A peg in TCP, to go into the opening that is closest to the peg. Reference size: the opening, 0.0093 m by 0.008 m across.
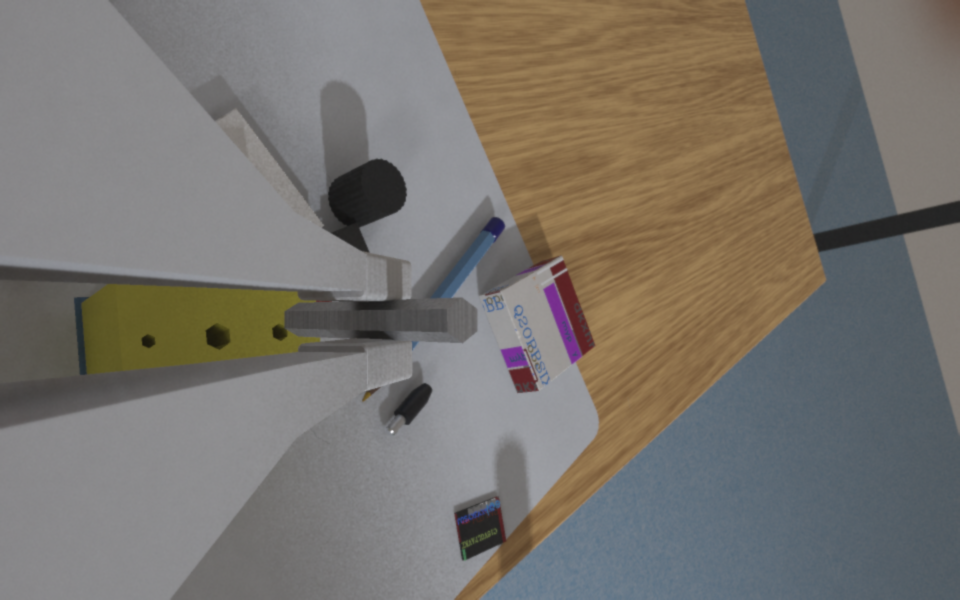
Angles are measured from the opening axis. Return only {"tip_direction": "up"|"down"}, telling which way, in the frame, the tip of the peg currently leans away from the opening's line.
{"tip_direction": "up"}
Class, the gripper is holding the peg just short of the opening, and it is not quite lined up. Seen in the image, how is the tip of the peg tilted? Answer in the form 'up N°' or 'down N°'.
up 9°
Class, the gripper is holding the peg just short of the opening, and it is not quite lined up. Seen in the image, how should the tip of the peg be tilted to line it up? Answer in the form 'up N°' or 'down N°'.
down 9°
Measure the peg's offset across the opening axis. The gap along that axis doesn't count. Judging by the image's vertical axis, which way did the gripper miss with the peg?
Down
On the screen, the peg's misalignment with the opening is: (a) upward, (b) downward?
(b) downward
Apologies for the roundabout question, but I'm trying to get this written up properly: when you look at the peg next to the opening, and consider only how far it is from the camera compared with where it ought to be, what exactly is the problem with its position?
It's too close to the camera
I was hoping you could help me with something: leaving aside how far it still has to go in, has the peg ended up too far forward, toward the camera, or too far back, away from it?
forward
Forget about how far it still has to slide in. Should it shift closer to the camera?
No
